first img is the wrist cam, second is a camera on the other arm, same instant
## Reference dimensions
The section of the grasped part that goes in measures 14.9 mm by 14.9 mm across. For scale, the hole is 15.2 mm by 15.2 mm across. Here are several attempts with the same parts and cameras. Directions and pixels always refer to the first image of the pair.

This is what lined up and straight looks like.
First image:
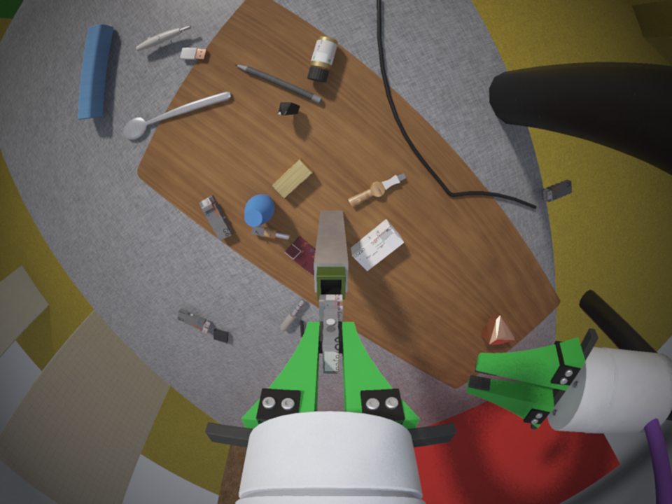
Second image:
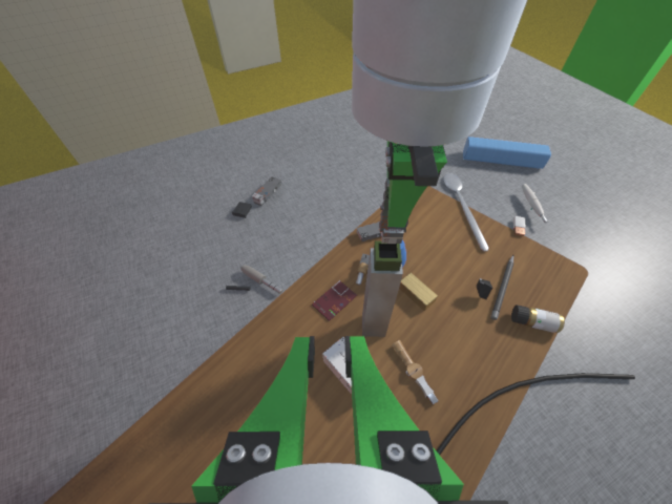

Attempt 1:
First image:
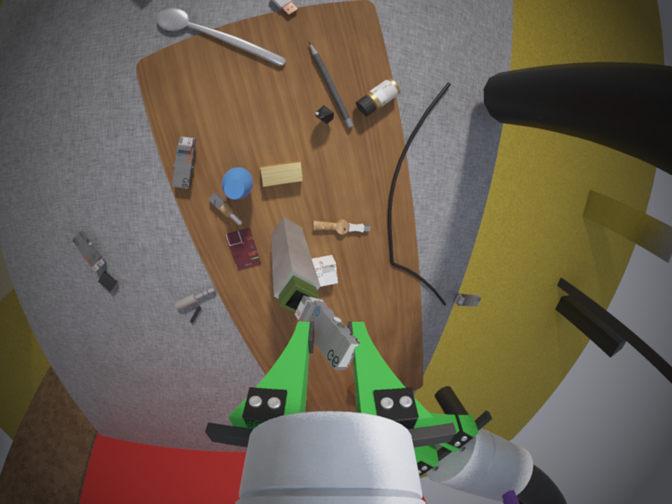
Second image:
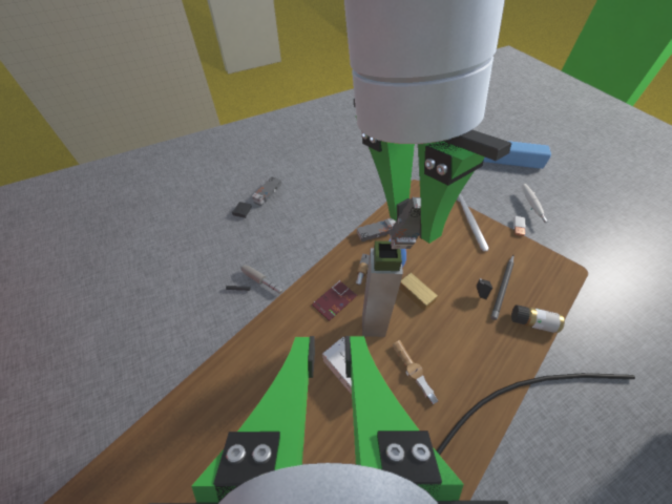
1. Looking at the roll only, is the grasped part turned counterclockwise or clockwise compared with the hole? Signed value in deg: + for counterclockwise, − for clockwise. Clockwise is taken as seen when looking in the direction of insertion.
8
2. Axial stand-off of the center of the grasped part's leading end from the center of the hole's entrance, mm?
14.0 mm
